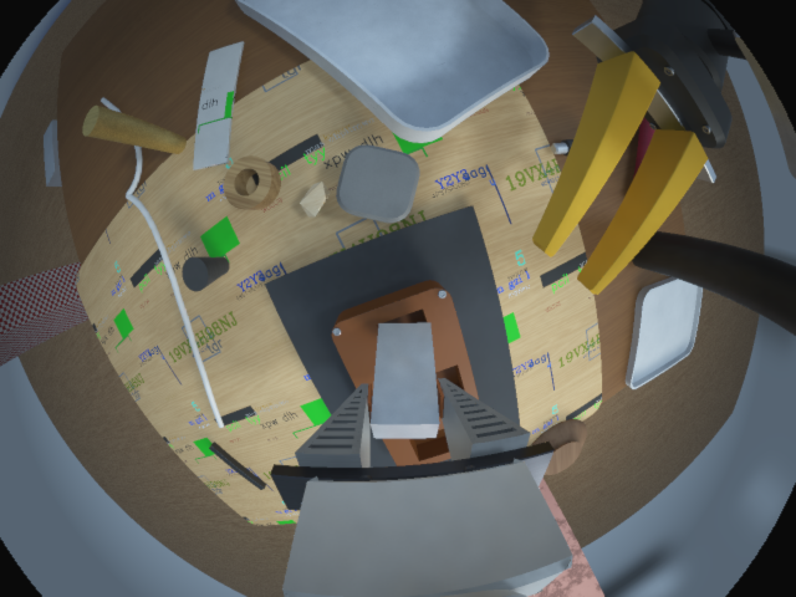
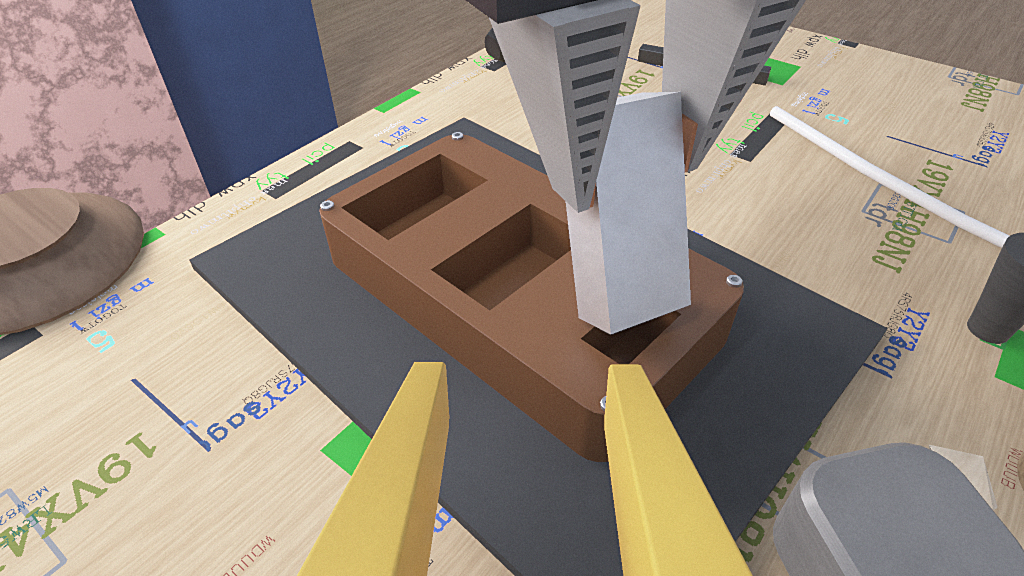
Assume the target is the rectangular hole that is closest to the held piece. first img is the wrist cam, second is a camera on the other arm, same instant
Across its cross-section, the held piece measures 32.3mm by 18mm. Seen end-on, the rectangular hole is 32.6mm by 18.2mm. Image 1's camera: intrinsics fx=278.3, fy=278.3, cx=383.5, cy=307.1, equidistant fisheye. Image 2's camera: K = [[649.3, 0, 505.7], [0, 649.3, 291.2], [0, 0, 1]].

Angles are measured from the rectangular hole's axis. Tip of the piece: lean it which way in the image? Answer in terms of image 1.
Left

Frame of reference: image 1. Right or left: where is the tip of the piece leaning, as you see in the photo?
right

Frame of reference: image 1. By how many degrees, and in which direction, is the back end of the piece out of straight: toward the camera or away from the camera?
23.7°, away from the camera

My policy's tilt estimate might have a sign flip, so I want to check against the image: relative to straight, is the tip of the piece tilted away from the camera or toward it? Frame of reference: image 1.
The tip is tilted toward the camera.

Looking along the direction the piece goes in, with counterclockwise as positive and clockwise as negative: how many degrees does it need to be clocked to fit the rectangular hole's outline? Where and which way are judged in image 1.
17.0°

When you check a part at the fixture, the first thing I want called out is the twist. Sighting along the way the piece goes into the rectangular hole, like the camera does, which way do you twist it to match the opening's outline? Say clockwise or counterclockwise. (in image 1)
counterclockwise
